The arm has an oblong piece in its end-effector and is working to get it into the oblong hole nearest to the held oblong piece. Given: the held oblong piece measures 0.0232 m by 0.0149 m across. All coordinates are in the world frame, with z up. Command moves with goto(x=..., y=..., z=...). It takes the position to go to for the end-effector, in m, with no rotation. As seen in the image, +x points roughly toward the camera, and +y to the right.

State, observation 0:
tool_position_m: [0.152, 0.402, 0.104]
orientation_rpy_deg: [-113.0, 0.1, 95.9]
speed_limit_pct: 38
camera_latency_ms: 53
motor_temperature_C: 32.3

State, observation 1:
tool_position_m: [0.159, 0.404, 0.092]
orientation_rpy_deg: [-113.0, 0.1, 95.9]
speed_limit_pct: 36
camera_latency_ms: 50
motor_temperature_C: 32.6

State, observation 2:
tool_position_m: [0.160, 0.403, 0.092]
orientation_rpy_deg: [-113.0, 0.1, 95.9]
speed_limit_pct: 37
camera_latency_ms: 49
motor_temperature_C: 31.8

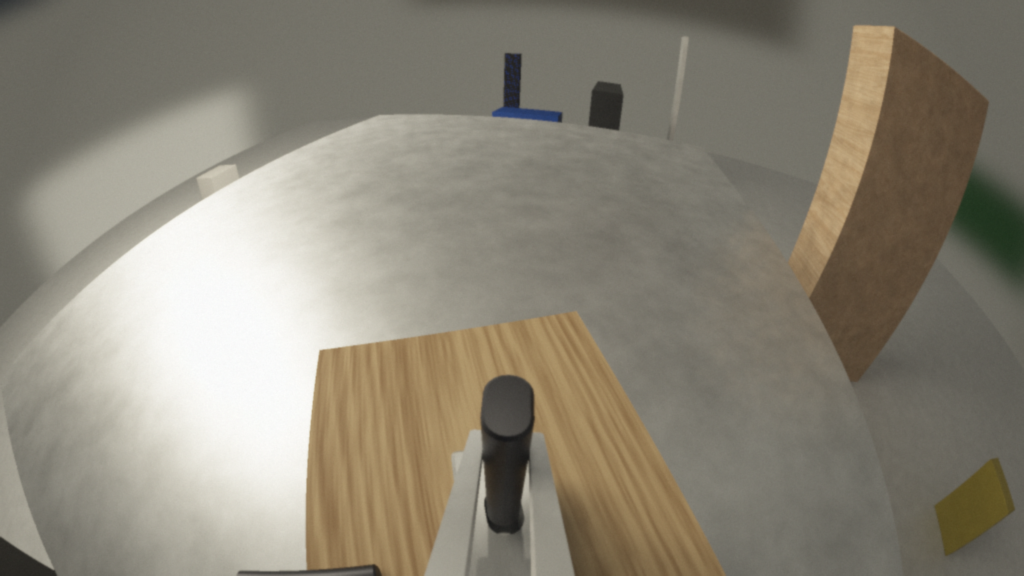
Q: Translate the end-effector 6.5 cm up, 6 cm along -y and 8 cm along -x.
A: goto(x=0.080, y=0.343, z=0.157)
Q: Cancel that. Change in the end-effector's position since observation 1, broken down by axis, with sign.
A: [0.001, -0.001, 0.000]
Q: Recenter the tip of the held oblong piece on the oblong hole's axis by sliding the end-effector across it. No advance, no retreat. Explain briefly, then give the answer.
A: Now at [0.160, 0.403, 0.092]
Move by [0.001, 0.000, 0.000]
x: 0.160 + 0.001 = 0.161
y: 0.403 + 0.000 = 0.403
z: 0.092 + 0.000 = 0.092
So: goto(x=0.161, y=0.403, z=0.092)
